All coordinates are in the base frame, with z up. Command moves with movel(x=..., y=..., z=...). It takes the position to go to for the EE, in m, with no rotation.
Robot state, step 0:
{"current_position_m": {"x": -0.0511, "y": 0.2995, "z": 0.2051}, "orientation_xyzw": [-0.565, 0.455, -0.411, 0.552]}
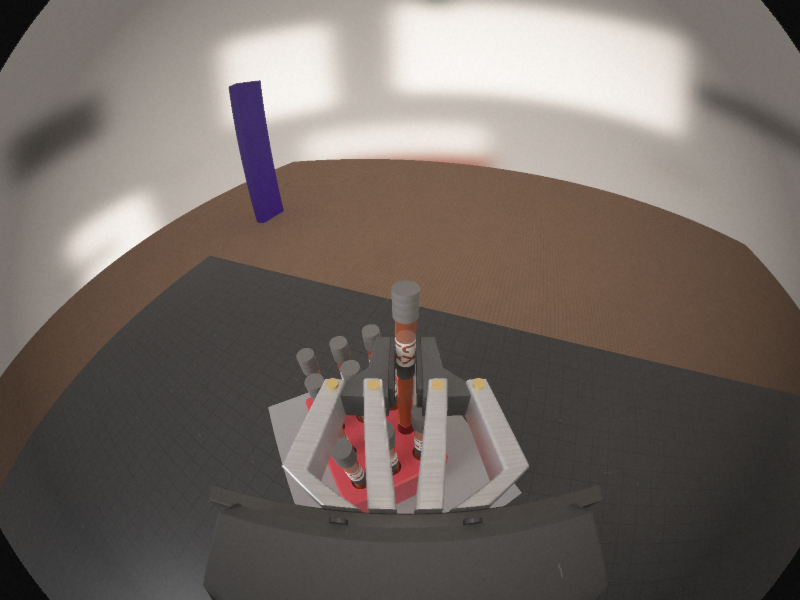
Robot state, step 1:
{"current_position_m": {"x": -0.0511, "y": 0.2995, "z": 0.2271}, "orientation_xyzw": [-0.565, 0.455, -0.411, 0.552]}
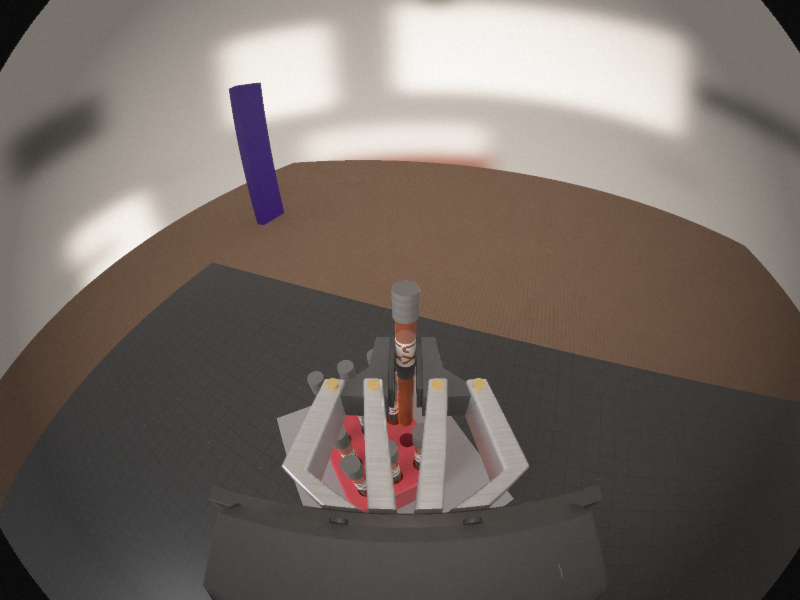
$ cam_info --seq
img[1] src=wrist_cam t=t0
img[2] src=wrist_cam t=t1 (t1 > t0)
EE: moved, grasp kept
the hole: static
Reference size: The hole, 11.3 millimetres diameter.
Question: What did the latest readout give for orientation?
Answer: [-0.565, 0.455, -0.411, 0.552]
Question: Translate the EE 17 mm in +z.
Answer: movel(x=-0.0511, y=0.2995, z=0.2441)
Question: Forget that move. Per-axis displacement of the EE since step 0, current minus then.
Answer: {"x": 0.0000, "y": 0.0000, "z": 0.0220}
